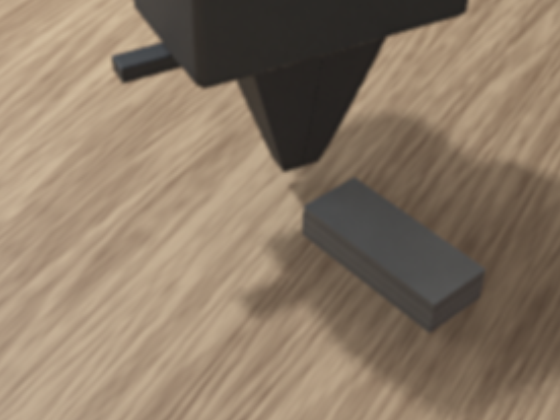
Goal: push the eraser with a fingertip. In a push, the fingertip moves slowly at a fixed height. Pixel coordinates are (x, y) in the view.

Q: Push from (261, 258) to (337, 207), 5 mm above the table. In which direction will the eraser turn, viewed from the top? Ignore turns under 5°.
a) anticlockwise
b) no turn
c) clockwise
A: c
